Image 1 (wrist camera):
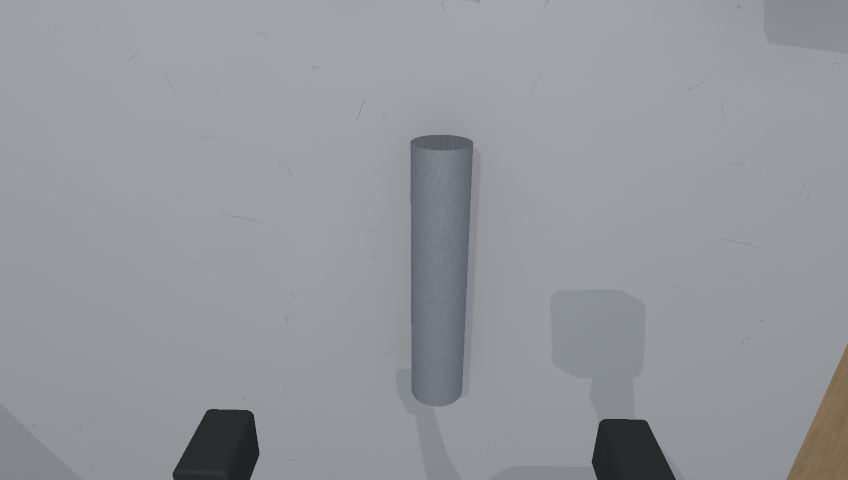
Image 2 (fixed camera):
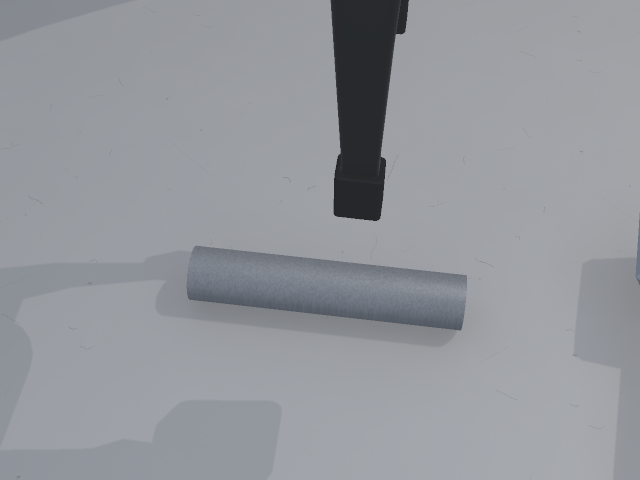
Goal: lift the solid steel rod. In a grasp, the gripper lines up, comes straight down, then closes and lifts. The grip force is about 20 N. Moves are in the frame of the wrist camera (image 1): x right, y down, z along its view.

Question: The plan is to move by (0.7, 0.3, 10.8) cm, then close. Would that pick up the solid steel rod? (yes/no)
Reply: yes
